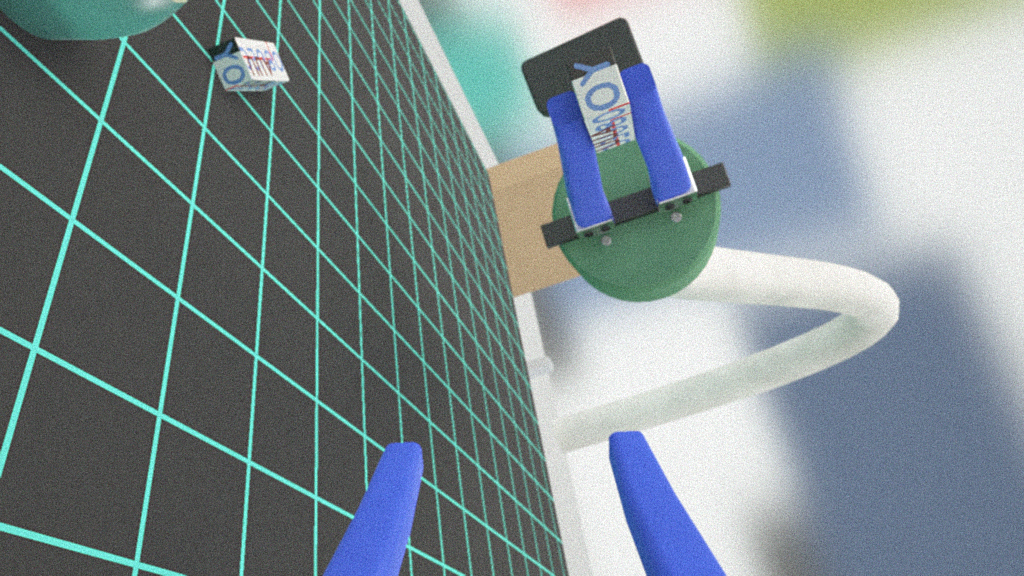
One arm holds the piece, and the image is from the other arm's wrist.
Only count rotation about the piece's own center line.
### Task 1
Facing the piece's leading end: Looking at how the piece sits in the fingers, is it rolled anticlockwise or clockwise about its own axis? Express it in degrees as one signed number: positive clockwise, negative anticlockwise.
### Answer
0
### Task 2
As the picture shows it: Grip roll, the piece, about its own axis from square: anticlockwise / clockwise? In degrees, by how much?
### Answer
0°
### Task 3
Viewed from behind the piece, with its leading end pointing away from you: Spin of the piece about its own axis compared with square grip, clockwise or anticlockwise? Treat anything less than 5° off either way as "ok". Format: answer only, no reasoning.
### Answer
ok
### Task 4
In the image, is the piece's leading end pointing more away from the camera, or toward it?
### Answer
toward
